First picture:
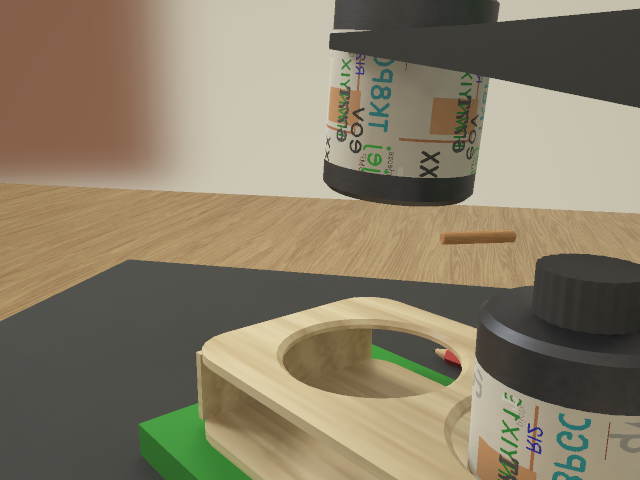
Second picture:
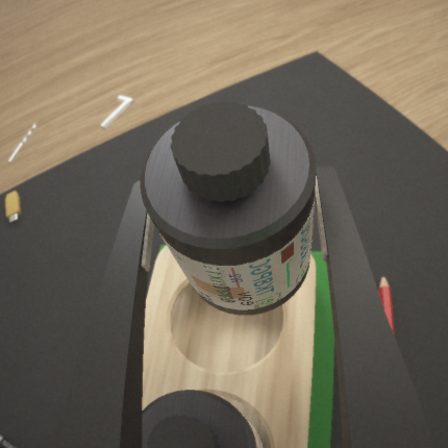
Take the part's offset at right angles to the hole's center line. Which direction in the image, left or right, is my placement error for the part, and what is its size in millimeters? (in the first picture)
Right, 6.8 mm

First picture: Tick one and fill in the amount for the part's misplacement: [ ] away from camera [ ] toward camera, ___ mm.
Away from camera, 16.5 mm

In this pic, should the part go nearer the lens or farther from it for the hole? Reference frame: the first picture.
Nearer

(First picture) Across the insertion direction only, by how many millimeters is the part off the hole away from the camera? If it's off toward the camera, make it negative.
+16.5 mm

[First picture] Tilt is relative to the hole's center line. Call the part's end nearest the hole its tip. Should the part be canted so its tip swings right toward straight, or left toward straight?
Right

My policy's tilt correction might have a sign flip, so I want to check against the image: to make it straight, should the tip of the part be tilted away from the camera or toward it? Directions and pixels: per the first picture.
The tip should be tilted toward the camera.

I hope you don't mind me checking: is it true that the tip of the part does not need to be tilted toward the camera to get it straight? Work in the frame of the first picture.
No
